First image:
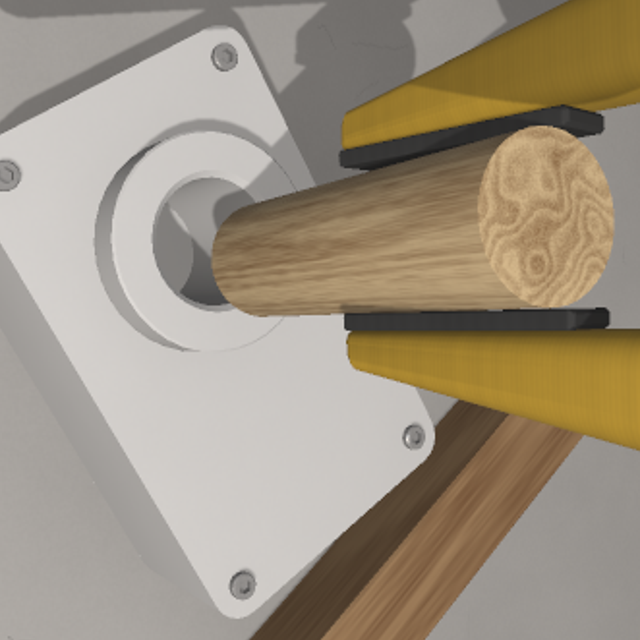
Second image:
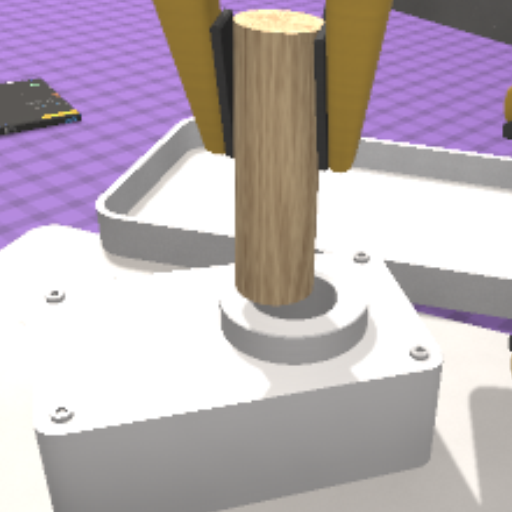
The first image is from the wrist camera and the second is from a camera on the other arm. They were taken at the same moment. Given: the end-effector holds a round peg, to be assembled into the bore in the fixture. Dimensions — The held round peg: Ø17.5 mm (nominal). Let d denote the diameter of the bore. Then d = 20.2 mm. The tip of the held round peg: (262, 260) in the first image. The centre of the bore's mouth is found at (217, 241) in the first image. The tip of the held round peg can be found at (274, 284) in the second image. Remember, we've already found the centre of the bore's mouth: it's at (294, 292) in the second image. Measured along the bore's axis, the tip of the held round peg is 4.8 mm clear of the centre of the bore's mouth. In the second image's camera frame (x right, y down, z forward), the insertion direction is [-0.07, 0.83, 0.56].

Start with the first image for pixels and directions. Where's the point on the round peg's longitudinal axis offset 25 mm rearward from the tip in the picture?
(353, 246)
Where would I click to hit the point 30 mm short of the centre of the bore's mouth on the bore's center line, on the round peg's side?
(327, 223)
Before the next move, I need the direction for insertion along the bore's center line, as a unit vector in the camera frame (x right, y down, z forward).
[-0.47, 0.01, 0.88]
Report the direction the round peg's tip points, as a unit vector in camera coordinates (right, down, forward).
[-0.43, 0.02, 0.90]
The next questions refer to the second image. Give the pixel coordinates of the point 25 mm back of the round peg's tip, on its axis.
(276, 182)
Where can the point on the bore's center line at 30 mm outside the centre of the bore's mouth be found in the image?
(295, 175)
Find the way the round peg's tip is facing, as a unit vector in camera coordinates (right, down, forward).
[-0.09, 0.85, 0.52]
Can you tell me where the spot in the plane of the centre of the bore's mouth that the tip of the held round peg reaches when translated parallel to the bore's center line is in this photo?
(274, 302)
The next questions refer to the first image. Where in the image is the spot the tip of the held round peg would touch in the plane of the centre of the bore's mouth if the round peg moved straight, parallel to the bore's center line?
(247, 261)
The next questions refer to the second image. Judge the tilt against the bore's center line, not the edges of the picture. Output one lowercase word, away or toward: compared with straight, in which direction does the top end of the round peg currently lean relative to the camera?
away
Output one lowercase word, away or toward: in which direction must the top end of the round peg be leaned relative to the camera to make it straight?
toward
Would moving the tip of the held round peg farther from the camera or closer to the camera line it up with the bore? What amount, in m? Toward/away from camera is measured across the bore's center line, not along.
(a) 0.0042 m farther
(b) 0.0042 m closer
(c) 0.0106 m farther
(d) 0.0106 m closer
a
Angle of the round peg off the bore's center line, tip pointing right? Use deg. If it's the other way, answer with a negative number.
-2
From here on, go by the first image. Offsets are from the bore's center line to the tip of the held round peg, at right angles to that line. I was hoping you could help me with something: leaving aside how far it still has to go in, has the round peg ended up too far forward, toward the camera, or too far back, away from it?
back
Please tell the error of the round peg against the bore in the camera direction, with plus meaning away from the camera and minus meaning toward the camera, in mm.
+4.9 mm
